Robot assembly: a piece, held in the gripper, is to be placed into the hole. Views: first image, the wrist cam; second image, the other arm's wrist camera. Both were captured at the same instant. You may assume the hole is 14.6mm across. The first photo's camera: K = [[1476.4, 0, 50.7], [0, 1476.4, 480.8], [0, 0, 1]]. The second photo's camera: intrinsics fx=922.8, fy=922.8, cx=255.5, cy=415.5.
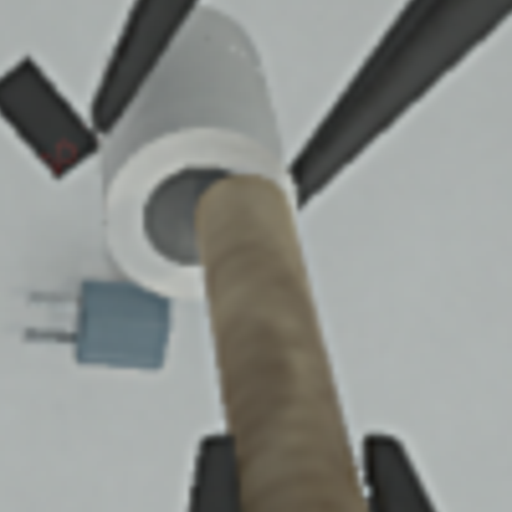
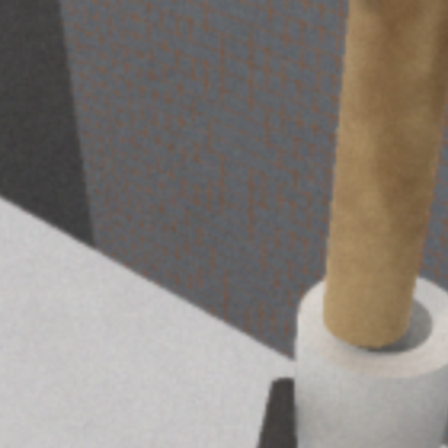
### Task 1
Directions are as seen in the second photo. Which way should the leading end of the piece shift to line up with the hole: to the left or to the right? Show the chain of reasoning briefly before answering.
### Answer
Tip at (364, 326), hole at (382, 320)
Gap along the axis ≈ 2.3 mm
Pushed straight in, it lands at (362, 339)
Its miss has a component of 17.0 px to the left
Scale that way ≈ 7.03 px/mm
Offset = 17.0 / 7.03 = 2.4 mm
Final answer: Right
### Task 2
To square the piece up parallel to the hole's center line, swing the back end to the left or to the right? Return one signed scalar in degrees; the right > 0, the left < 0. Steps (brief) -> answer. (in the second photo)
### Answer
Tip at (364, 326)
30 mm back along its center line: (390, 129)
If it were straight, that would be at (390, 129)
The difference has a component of 0.0 px to the left
At about 8.63 px/mm, that's 0.0 / 8.63 = 0.0 mm
Its back end leans asin(0.0 / 30) = 0° that way
Final answer: 0
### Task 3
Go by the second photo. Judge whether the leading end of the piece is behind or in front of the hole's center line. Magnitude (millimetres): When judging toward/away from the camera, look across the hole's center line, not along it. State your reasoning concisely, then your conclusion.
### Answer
The second photo: tip at (364, 326), hole at (382, 320)
The first photo: tip at (241, 210), hole at (199, 217)
Let g be the gap along the axis, d the offset away from the second photo's camera, and s the offset to the right in the second photo
s ≈ -2.4 mm
In the second photo it looks -1.3 mm out along the axis: 0.78 g + 0.63 d + 0.01 s = -1.3
In the first photo it looks 5.2 mm across the axis (right is positive): -0.77 d - 0.64 s = 5.2
Solving: g = 2.2 mm, d = -4.8 mm
Final answer: In front, 4.8 mm
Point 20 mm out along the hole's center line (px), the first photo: (213, 302)
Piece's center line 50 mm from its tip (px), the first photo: (292, 461)
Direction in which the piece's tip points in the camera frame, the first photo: [0.00, -0.64, 0.77]
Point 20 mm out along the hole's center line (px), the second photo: (400, 200)
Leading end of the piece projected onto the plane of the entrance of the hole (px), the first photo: (239, 201)
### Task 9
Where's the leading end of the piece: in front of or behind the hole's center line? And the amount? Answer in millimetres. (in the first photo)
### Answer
In front, 1.1 mm
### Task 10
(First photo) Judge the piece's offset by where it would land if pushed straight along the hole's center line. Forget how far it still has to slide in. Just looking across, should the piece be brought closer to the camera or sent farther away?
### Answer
farther away
